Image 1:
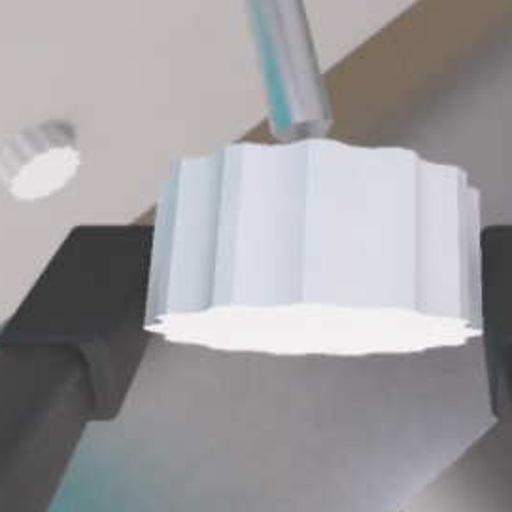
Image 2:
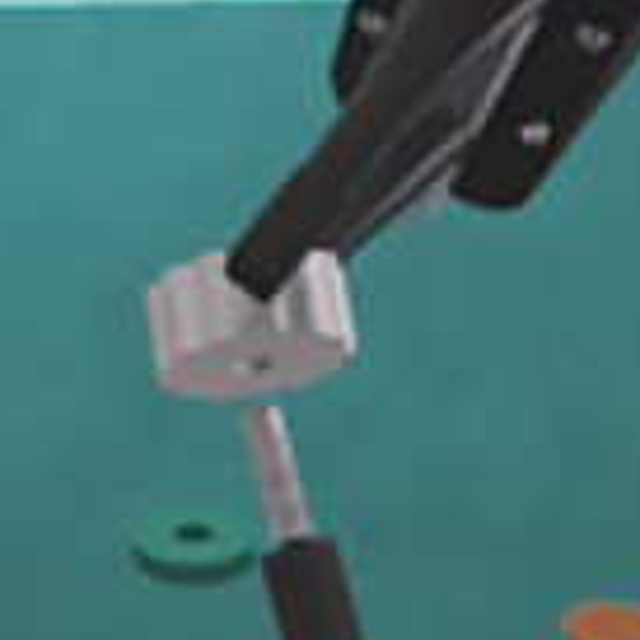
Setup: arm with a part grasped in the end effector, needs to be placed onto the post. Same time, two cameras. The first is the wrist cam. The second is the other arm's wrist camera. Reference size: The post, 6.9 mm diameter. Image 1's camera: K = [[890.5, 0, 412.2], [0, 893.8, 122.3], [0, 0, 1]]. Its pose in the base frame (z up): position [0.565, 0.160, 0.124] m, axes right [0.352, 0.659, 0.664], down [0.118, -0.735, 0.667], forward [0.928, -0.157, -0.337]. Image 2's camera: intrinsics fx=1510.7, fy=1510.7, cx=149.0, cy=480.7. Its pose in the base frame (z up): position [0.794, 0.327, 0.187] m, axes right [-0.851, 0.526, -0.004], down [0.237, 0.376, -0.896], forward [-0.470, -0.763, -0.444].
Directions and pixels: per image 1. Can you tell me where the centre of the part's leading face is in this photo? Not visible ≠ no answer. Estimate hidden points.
(321, 194)

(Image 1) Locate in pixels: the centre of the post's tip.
(305, 142)

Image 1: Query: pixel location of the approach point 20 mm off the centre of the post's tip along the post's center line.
(347, 320)

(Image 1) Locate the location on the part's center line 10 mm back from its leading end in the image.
(318, 286)

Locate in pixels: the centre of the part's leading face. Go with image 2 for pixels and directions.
(255, 365)

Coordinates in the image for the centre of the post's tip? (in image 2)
(256, 404)

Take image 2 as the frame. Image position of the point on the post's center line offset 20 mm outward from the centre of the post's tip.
(224, 291)

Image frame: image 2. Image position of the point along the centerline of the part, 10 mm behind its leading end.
(246, 311)

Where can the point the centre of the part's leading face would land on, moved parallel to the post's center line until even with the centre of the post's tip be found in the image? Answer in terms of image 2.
(265, 401)

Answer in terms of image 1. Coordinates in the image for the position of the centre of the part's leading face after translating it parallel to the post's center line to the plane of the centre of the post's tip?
(308, 138)

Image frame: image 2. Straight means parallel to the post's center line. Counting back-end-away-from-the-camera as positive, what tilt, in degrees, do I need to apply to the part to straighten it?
-16 degrees

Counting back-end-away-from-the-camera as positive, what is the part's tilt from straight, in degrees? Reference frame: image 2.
16 degrees

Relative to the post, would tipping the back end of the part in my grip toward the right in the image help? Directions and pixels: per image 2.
No

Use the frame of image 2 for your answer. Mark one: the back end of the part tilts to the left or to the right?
right

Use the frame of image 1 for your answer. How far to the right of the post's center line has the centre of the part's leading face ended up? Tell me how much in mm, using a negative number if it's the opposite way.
0.4
